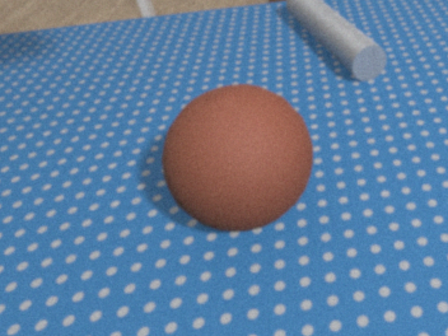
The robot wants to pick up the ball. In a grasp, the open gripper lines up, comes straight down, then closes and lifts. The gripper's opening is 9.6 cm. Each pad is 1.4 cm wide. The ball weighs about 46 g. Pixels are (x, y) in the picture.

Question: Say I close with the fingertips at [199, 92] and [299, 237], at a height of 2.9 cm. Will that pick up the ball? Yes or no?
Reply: Yes
